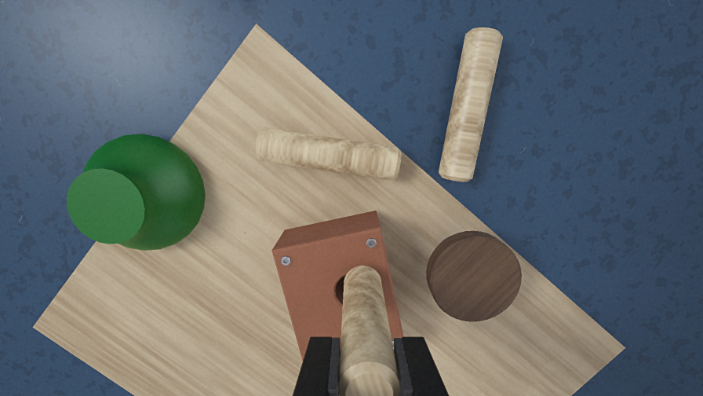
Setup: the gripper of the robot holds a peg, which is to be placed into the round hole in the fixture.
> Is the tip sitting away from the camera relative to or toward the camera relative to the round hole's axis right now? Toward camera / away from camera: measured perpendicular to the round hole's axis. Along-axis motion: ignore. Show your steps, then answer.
Tip at (362, 281), round hole at (353, 291)
Gap along the axis ≈ 2.1 mm
Pushed straight in, it lands at (362, 279)
Its miss has a component of 12.4 px toward the camera
Scale that way ≈ 2.05 px/mm
Offset = 12.4 / 2.05 = 6.0 mm
Final answer: Toward
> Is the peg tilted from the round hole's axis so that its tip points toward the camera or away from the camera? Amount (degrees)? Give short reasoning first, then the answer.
If it were straight, the peg would be seen about 25° from end-on
It's seen about 25° from end-on
Its rear end leans 25 - 25 = 0°
Final answer: 0 deg
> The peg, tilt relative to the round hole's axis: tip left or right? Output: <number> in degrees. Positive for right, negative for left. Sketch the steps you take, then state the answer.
Tip at (362, 281)
50 mm back along its center line: (366, 350)
If it were straight, that would be at (366, 350)
The difference has a component of 0.0 px left
At about 3.22 px/mm, that's 0.0 / 3.22 = 0.0 mm
Its rear end leans asin(0.0 / 50) = 0° that way
Final answer: 0
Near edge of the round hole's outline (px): (352, 274)
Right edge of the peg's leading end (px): (376, 280)
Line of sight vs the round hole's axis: 26 deg
